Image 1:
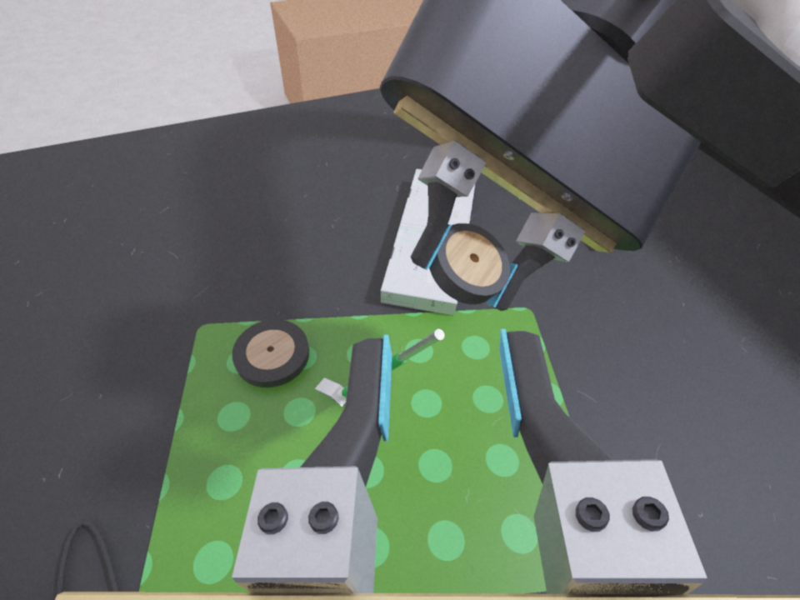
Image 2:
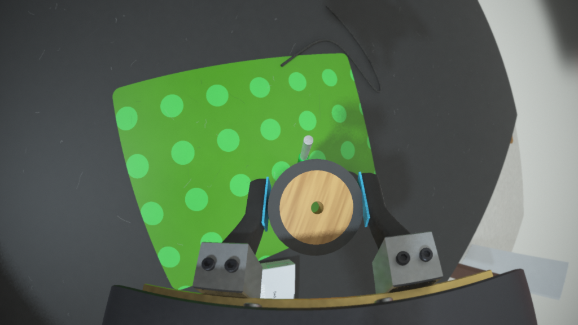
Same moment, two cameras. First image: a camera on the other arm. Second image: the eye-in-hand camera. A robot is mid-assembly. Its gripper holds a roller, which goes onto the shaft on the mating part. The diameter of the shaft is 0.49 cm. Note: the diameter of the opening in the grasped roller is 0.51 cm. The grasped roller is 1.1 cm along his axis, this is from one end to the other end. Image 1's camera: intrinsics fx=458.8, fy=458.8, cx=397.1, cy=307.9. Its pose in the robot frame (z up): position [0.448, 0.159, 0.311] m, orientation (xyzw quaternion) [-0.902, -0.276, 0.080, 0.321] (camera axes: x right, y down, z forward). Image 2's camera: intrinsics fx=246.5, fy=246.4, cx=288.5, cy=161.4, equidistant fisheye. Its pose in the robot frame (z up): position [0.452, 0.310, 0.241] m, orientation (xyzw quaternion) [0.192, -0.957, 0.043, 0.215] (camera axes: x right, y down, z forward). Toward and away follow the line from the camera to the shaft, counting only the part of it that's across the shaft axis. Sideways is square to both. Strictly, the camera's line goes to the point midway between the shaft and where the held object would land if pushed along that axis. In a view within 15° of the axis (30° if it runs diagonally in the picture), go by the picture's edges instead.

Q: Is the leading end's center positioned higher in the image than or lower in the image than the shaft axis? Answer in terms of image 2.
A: lower
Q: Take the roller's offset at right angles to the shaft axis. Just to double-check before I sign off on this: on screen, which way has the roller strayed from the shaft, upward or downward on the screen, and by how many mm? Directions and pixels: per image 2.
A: Downward, 32.5 mm
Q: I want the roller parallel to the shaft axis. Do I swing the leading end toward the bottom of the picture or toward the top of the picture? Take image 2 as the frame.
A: down
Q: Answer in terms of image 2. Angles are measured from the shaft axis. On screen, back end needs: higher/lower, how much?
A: Higher, 2°
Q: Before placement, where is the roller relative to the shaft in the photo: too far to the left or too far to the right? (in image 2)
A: It's too far to the right.
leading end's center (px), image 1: (463, 269)
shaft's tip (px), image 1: (439, 334)
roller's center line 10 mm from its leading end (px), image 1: (473, 258)
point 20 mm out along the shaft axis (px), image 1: (462, 320)
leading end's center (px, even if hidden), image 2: (313, 206)
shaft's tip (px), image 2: (308, 140)
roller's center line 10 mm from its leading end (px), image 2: (317, 207)
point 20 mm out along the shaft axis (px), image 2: (312, 127)
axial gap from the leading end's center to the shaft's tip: 10.5 mm
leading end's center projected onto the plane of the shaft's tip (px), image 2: (310, 206)
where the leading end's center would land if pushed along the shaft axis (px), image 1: (452, 277)
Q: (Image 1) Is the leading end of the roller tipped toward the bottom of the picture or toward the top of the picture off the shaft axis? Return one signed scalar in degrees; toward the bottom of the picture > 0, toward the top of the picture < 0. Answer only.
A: 4
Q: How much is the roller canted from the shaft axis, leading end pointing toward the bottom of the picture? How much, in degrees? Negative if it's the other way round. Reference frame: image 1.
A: 4
